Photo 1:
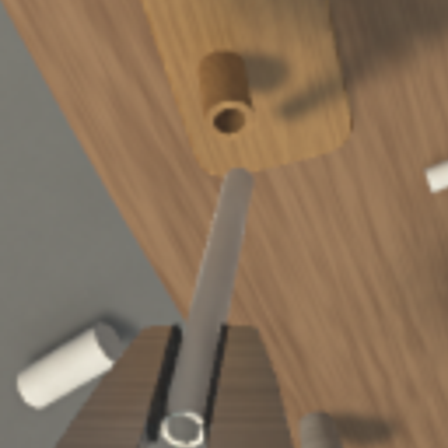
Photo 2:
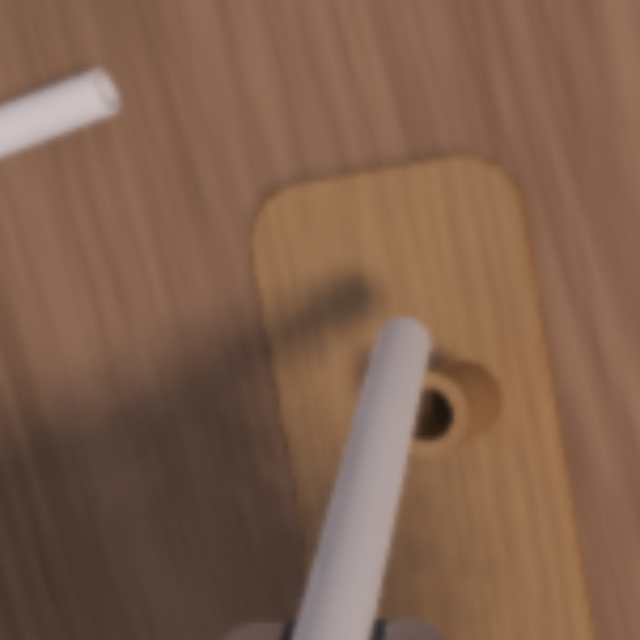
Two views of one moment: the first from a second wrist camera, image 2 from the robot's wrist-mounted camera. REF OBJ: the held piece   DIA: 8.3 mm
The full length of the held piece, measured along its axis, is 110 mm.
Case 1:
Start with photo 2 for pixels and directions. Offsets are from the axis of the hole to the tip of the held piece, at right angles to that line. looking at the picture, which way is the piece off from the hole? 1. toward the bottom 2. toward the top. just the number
2
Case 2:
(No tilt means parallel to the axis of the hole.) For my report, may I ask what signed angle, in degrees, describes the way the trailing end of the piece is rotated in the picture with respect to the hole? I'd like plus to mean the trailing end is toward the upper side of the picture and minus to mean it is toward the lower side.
-21°
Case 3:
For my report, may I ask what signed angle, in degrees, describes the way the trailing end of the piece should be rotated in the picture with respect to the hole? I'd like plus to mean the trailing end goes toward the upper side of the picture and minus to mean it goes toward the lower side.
+21°
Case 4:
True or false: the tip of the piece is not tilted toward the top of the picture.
False
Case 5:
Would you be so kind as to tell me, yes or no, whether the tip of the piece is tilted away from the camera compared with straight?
Yes
